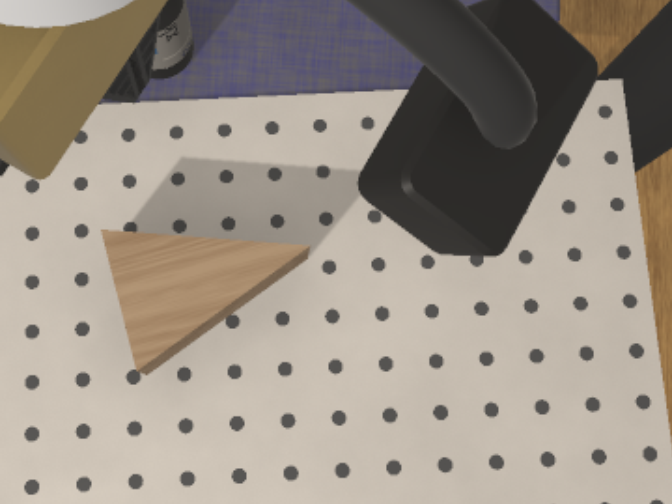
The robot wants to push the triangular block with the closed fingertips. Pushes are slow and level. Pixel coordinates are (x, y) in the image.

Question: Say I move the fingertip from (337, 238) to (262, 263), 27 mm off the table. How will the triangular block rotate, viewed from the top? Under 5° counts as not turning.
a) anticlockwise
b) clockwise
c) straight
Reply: c
